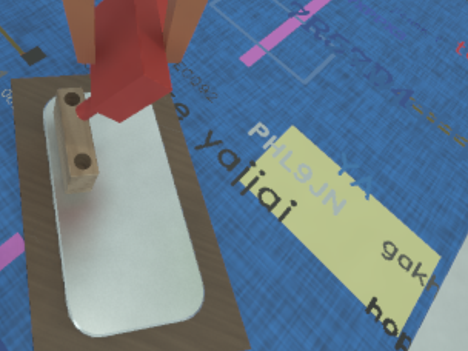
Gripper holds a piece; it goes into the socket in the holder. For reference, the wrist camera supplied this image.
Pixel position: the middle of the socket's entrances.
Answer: (77, 128)

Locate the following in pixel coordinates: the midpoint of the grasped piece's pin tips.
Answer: (81, 81)

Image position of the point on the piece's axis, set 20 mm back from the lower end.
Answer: (115, 55)

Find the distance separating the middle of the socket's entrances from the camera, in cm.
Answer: 19.8 cm

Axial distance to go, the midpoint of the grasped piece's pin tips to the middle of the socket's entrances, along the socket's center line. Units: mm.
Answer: 28.7 mm

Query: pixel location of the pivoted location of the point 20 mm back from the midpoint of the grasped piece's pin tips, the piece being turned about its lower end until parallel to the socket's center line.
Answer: (88, 50)

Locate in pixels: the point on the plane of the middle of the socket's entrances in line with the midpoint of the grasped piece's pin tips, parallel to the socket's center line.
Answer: (72, 115)

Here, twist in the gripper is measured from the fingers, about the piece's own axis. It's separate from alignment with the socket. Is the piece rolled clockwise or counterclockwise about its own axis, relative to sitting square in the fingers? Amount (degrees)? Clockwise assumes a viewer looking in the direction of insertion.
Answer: 2.8° counterclockwise

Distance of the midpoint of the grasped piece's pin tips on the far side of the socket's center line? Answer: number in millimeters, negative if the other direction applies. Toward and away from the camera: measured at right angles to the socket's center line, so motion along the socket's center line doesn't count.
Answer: 5.8

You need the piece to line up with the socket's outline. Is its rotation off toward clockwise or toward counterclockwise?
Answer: It's off toward clockwise.

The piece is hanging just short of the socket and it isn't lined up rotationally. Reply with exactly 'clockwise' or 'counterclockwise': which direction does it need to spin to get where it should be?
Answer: counterclockwise

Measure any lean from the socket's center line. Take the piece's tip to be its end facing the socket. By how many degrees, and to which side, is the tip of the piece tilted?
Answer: 29.8° to the left

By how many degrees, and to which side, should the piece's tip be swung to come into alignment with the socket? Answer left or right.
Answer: 29.8 degrees, right

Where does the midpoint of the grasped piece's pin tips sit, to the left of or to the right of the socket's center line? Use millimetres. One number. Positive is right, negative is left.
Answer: -3.6

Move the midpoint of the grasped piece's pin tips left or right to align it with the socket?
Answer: Right

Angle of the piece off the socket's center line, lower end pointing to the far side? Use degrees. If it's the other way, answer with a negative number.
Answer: -11.8
